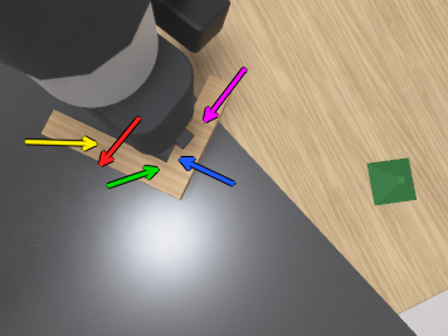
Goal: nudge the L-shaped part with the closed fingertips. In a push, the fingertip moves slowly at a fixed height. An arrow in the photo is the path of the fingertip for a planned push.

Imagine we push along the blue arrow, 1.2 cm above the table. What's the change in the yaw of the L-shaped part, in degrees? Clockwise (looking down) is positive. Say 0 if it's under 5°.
0
